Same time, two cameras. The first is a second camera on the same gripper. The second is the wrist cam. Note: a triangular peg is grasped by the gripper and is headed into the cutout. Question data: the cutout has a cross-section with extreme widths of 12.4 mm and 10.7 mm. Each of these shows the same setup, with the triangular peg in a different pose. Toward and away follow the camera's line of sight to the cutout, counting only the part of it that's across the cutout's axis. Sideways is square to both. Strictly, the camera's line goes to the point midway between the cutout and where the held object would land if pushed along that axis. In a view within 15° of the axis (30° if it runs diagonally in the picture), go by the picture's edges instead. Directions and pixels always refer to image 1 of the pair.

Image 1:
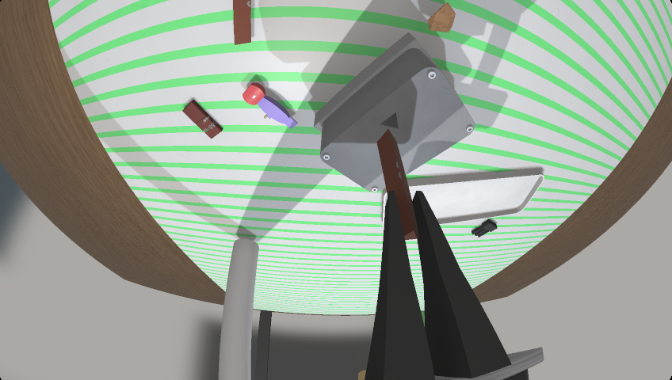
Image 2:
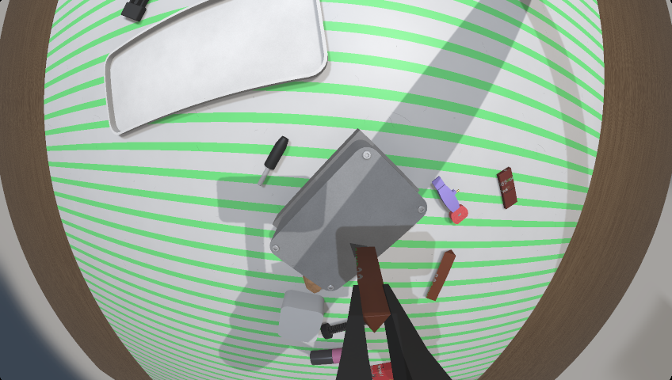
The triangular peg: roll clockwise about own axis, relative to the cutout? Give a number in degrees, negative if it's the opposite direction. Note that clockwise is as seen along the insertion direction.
-16
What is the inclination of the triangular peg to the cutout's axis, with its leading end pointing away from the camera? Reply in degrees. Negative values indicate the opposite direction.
-7
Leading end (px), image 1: (387, 137)
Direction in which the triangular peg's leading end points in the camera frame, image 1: [-0.04, -0.83, 0.55]

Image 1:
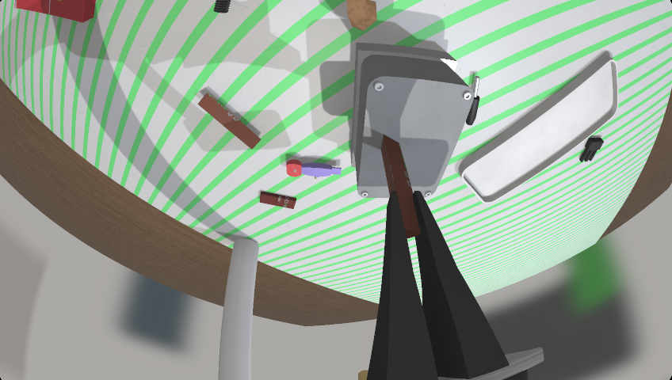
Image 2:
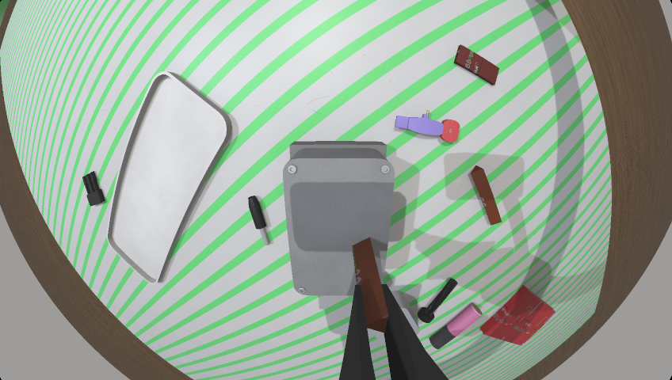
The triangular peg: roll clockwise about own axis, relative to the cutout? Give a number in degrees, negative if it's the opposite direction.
0
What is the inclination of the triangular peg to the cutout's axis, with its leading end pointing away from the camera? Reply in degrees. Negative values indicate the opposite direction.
0
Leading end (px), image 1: (387, 142)
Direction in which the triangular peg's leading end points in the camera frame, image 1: [0.00, -0.77, 0.64]

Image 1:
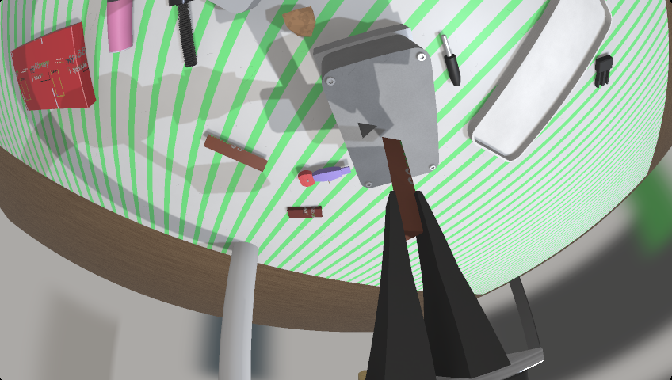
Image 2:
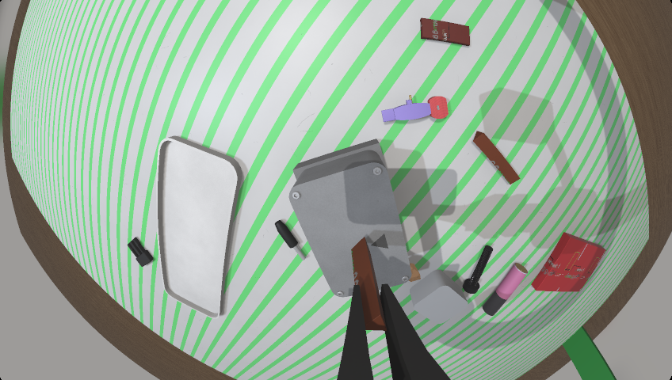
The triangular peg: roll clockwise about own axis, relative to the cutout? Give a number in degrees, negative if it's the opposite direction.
-1
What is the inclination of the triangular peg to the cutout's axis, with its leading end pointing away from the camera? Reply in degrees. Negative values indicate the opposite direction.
-1
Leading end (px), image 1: (389, 142)
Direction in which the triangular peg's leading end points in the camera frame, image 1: [0.00, -0.77, 0.64]

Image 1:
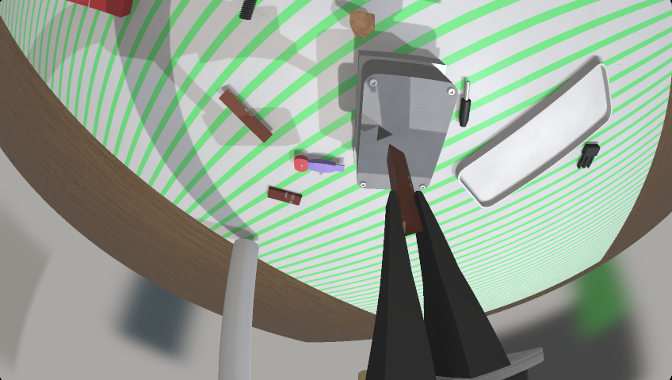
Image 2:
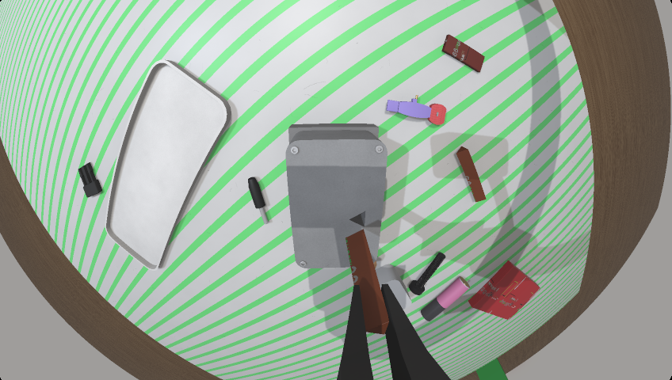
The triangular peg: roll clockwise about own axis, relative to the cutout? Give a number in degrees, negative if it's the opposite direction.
0
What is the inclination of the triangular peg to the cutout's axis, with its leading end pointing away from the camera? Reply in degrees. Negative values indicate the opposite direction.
5
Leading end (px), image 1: (393, 152)
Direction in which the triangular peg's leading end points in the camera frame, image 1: [0.08, -0.65, 0.75]

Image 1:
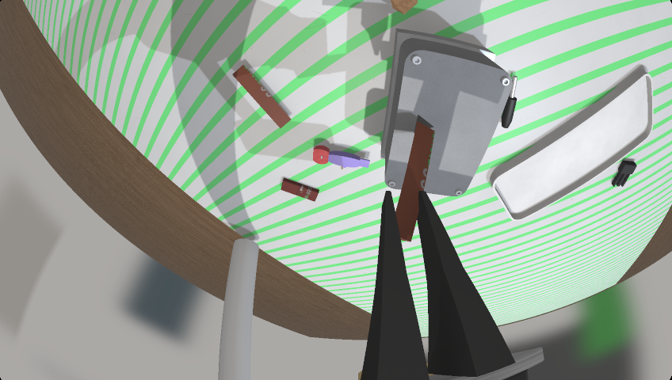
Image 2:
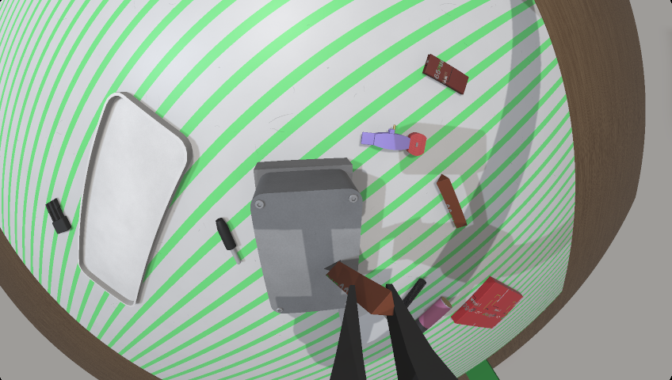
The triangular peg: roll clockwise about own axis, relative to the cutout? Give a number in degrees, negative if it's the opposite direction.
-8
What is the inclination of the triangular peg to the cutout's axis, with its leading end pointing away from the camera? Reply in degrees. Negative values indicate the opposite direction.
-20
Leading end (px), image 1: (422, 128)
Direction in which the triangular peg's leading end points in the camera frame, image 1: [0.32, -0.91, 0.26]
